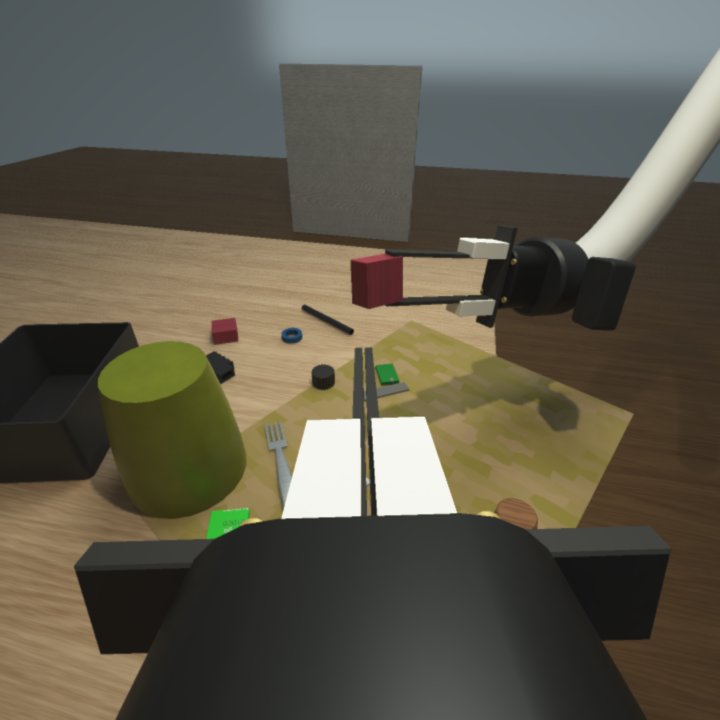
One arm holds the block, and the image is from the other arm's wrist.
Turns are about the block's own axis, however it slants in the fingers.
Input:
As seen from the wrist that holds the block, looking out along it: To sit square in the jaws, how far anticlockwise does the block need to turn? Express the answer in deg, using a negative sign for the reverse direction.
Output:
4.8
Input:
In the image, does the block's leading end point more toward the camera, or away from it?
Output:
toward
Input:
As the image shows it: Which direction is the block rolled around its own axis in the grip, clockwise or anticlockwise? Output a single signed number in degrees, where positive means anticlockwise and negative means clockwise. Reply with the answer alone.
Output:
4.8
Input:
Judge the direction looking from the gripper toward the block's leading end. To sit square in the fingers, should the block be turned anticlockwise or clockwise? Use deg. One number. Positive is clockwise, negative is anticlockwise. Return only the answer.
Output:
-4.8
